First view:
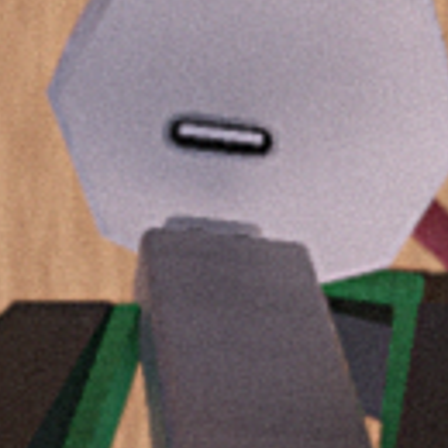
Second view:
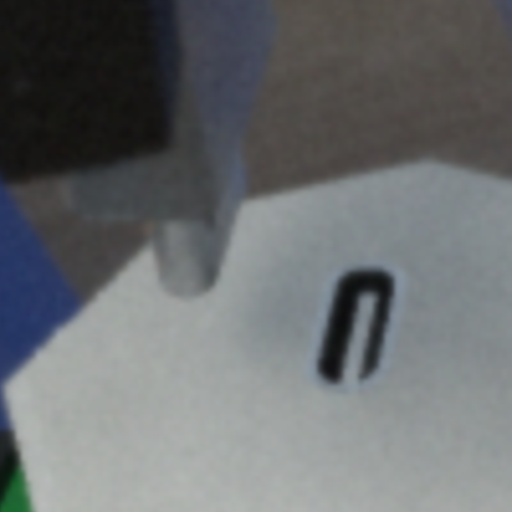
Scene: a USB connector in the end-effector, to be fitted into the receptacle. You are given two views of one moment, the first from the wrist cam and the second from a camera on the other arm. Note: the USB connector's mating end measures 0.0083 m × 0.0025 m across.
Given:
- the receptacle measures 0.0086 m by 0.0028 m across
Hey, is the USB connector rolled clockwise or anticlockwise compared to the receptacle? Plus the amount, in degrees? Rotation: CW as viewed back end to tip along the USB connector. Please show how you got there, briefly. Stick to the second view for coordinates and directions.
Across its tip, its midline runs from (177, 234) to (232, 237)
Matched to the receptacle, that would run from (177, 235) to (233, 235)
So it's rolled about 4° clockwise
Final answer: Clockwise, 4 deg

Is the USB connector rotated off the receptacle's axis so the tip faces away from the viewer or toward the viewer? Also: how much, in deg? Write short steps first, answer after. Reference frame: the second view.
Tip at (205, 235)
10 mm back along its center line: (165, 67)
If it were straight, that would be at (167, 46)
The difference has a component of 17.9 px toward the viewer
At about 12.63 px/mm, that's 17.9 / 12.63 = 1.4 mm
Its back end leans asin(1.4 / 10) = 8° that way, so its tip points away from the viewer
Final answer: Away, 8 deg

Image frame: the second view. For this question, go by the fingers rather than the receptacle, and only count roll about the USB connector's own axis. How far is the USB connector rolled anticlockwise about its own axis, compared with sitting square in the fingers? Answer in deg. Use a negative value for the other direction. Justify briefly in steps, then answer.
Across its tip, its midline runs from (177, 234) to (232, 237)
Square in the fingers, that would run from (177, 238) to (233, 232)
So it's rolled about 13° clockwise
Final answer: -13
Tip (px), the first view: (212, 231)
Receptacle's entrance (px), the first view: (221, 137)
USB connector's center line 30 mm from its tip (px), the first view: (254, 420)
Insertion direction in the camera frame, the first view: [-0.12, -0.45, 0.88]
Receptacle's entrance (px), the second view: (357, 325)
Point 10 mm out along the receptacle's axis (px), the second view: (329, 147)
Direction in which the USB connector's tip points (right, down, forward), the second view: [-0.02, 0.67, 0.75]
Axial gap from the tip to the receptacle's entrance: 5.3 mm
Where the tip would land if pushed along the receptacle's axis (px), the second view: (223, 327)
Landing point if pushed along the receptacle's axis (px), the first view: (216, 204)

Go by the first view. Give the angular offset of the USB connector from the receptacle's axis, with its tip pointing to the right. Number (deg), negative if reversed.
-8
